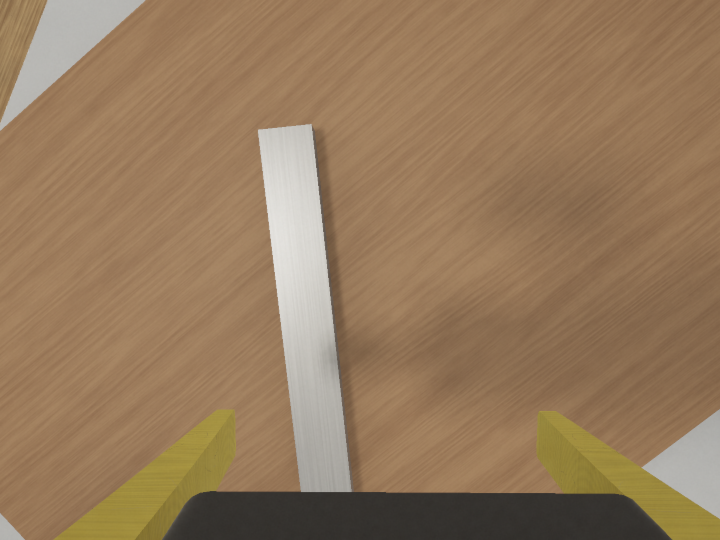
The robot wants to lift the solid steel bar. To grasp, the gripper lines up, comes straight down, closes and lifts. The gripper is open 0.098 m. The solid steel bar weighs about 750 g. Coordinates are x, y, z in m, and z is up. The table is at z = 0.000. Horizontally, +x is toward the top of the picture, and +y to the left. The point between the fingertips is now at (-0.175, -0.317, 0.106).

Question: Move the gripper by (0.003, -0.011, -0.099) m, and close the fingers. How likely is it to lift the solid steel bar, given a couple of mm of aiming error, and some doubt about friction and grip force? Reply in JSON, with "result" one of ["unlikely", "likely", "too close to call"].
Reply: {"result": "unlikely"}
